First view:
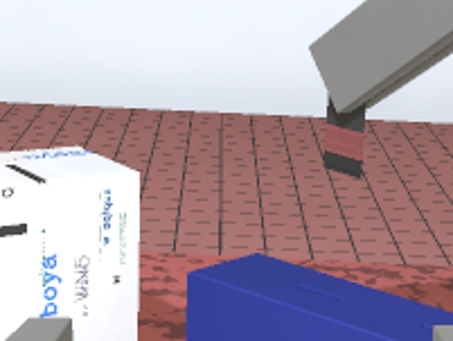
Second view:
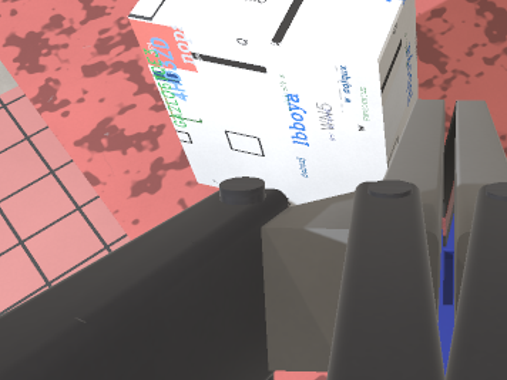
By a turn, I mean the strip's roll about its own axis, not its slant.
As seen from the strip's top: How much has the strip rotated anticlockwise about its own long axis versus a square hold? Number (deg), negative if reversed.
-10
